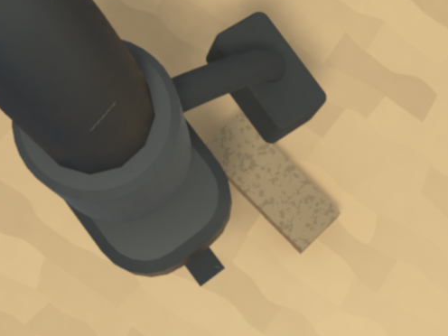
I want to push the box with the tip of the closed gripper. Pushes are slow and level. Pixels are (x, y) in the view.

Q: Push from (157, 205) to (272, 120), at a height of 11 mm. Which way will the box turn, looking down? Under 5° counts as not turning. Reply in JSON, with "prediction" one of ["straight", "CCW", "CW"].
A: {"prediction": "CW"}
